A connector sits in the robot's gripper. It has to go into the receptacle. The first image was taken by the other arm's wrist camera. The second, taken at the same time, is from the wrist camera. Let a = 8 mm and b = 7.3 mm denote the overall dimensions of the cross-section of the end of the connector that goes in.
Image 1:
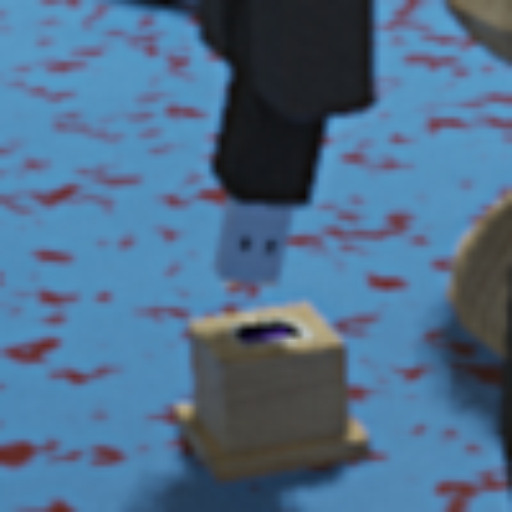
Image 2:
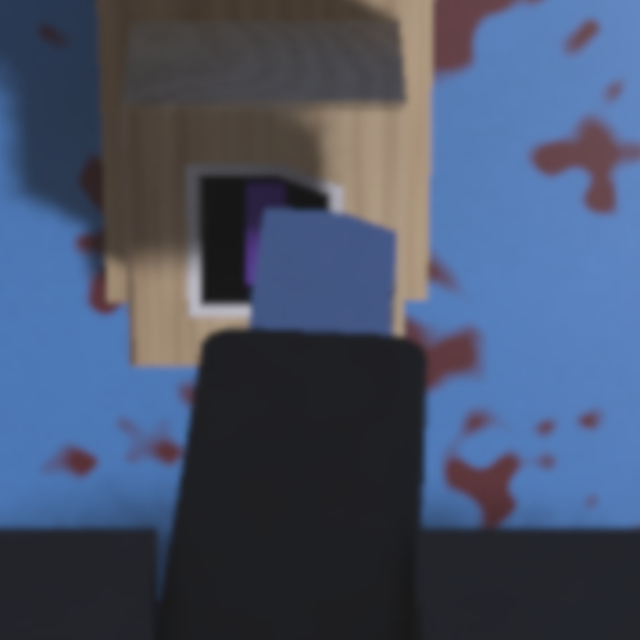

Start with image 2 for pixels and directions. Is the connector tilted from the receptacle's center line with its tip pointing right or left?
Right

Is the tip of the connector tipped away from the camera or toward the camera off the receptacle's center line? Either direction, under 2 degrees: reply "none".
Toward

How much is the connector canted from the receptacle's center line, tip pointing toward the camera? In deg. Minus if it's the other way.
13
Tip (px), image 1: x=241, y=274
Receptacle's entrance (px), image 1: x=265, y=331
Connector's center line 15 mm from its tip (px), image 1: x=263, y=169
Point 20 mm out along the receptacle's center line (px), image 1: x=258, y=188
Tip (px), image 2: x=331, y=265
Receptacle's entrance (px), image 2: x=265, y=240
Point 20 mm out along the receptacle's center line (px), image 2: x=262, y=405
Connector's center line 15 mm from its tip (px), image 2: x=310, y=446
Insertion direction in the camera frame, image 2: [0.00, -0.49, 0.87]
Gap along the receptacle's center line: 0.71 cm
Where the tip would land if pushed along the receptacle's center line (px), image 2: x=329, y=211
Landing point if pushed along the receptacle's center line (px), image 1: x=244, y=323
